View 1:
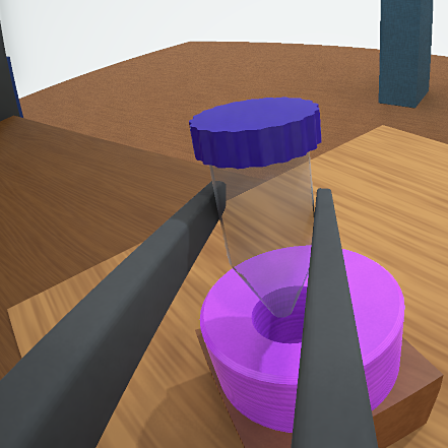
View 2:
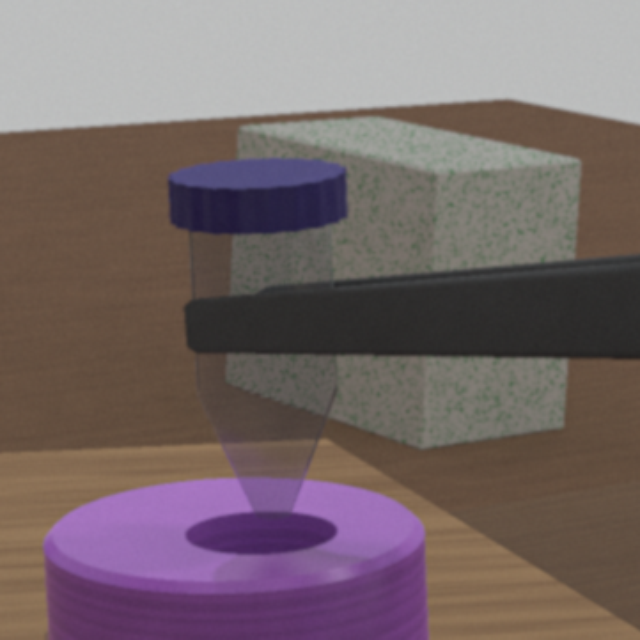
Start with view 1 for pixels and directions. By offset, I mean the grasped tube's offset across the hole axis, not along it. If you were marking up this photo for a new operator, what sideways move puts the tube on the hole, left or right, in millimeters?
Right, 3.4 mm

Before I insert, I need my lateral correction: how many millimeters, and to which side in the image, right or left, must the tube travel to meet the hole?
3.4 mm, right

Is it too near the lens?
Yes
